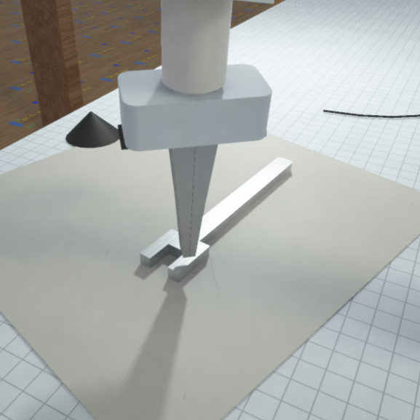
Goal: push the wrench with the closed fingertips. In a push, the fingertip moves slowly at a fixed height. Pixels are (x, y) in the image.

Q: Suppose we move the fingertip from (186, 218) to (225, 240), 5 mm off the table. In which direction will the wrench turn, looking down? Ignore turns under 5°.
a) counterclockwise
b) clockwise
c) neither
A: a
